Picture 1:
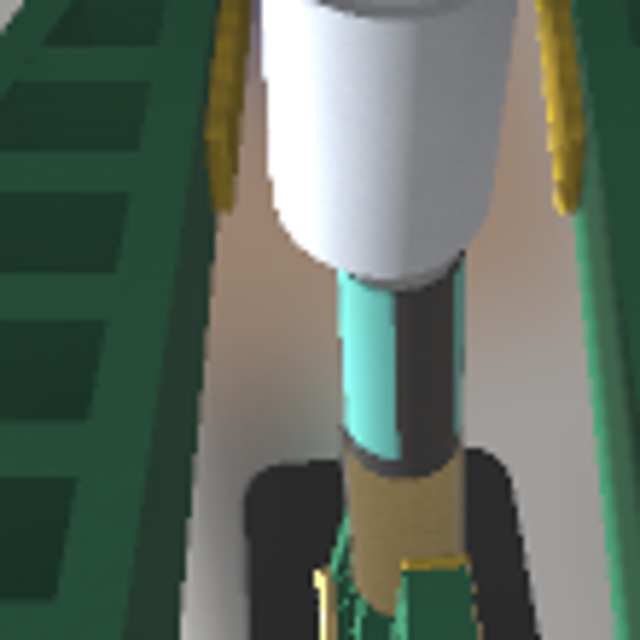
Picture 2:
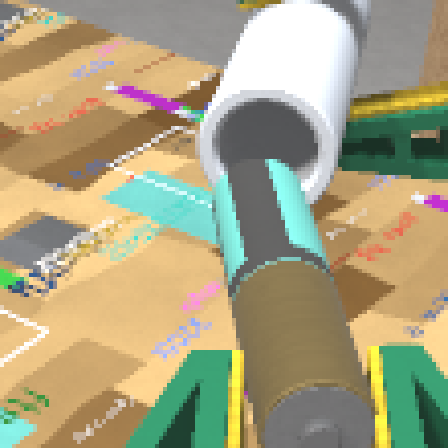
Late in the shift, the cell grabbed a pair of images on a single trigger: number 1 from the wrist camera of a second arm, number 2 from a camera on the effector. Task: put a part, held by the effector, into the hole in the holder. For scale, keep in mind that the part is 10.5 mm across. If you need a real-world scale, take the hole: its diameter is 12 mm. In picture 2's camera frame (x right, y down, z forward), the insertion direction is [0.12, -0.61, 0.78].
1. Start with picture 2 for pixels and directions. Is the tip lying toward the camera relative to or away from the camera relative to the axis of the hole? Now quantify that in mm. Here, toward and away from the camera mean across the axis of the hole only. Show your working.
Picture 2: tip at (257, 200), hole at (266, 153)
Picture 1: tip at (399, 244), hole at (382, 182)
Let g be the gap along the axis, d the offset away from picture 2's camera, and s the offset to the right in picture 2
s ≈ 0.7 mm
In picture 2 it looks 5.2 mm out along the axis: 0.42 g + 0.91 d - 0.01 s = 5.2
In picture 1 it looks 4.9 mm out along the axis: 0.52 g - 0.4 d + 0.75 s = 4.9
Solving: g = 9.5 mm, d = 1.4 mm
=> away, 1.4 mm

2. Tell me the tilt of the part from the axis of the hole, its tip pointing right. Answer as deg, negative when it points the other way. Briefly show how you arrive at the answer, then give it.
Tip at (257, 200)
30 mm back along its center line: (295, 343)
If it were straight, that would be at (210, 342)
The difference has a component of 80.6 px right
At about 10.78 px/mm, that's 80.6 / 10.78 = 7.5 mm
Its rear end leans asin(7.5 / 30) = 14° that way, so its tip points left
=> -14
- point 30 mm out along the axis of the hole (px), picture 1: (376, 358)
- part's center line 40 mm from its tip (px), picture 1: (406, 545)
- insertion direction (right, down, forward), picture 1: [0.01, -0.63, -0.77]
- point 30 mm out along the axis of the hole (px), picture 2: (224, 278)
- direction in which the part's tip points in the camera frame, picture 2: [-0.14, -0.61, 0.78]
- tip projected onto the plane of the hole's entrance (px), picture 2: (269, 165)
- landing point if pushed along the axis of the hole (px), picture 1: (403, 183)

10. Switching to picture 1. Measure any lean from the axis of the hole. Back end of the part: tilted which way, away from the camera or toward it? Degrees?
Toward the camera, 15°

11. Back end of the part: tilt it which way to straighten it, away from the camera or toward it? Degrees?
Away from the camera, 15°
